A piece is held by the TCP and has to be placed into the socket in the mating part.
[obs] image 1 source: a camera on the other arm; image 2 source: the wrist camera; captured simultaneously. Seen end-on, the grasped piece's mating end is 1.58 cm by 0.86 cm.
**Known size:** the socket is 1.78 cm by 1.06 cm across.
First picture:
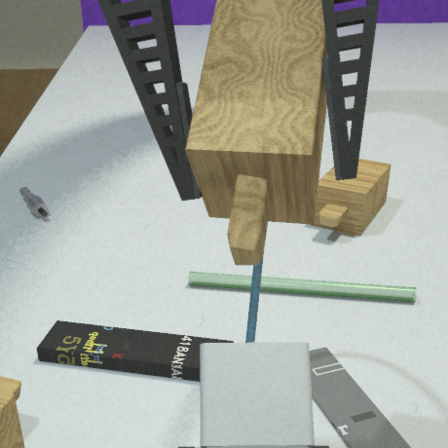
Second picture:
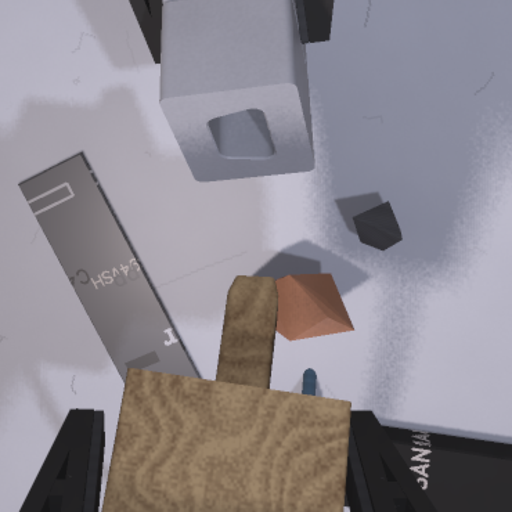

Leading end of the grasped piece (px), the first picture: (244, 257)
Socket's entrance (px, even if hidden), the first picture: (251, 356)
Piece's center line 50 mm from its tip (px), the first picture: (267, 105)
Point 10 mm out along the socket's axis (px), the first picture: (250, 316)
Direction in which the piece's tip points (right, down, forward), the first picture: [-0.15, 0.91, -0.39]
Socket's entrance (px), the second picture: (241, 137)
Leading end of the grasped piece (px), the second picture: (255, 286)
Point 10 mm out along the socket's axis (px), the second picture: (242, 184)
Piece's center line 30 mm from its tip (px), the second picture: (232, 466)
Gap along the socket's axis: 28 mm
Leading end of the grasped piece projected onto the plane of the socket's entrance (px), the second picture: (250, 150)
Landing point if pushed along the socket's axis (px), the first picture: (246, 359)
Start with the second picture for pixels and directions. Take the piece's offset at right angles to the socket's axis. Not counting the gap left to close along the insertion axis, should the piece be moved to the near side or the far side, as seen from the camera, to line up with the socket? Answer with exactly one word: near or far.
near
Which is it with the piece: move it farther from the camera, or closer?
Move it closer to the camera, 5 mm.
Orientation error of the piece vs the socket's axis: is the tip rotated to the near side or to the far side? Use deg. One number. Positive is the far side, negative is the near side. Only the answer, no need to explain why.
-4
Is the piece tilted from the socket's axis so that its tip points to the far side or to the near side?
Near side
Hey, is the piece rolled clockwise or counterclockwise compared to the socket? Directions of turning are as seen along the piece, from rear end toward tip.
Clockwise
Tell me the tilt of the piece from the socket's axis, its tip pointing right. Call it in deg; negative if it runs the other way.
9
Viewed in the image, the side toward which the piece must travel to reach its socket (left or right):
Left
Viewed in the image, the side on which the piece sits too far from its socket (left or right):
Right
